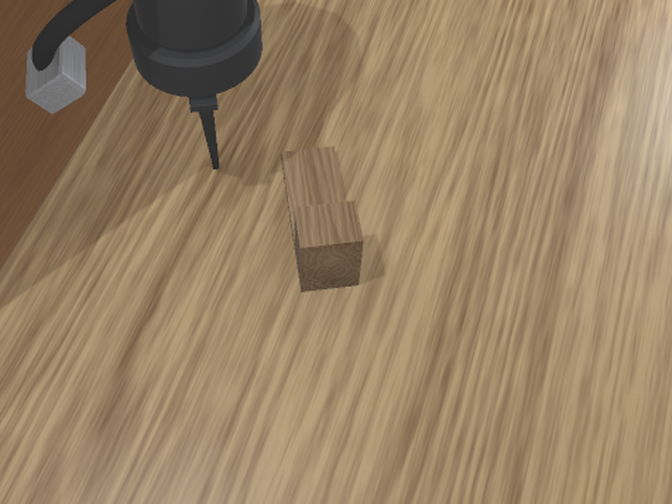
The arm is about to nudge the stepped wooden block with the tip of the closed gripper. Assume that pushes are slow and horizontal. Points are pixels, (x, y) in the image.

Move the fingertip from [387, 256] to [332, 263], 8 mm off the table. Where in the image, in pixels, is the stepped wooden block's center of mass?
[323, 230]

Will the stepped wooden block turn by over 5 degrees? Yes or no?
Yes
